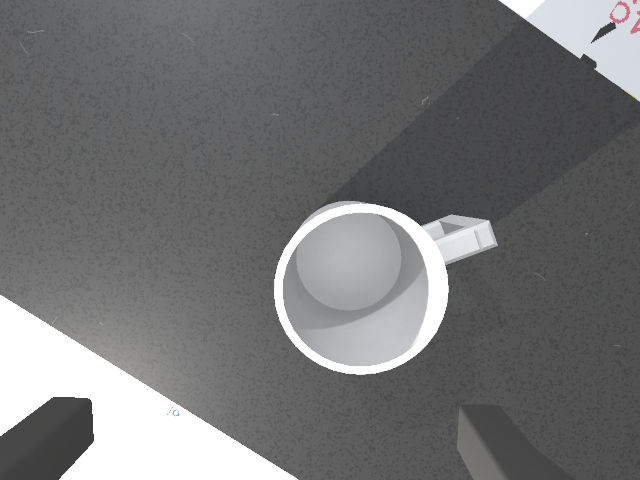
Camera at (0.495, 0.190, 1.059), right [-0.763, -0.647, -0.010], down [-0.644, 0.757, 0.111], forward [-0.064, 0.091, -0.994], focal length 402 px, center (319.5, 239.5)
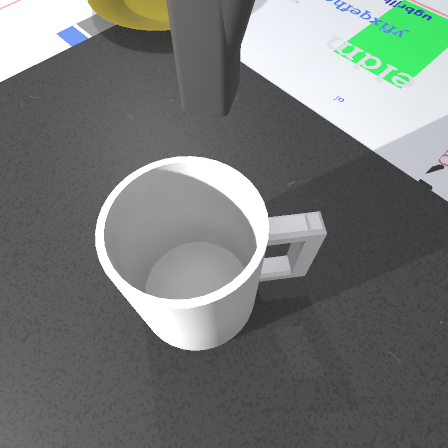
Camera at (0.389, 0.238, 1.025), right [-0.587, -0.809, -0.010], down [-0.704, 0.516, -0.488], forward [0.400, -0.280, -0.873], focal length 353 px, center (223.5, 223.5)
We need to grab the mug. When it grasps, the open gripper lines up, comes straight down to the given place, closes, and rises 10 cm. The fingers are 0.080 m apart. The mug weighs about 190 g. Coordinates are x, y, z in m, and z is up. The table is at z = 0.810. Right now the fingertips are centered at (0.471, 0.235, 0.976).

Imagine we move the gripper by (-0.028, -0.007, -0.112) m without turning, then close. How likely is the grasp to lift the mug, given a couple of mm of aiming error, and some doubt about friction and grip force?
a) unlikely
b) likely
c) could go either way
c
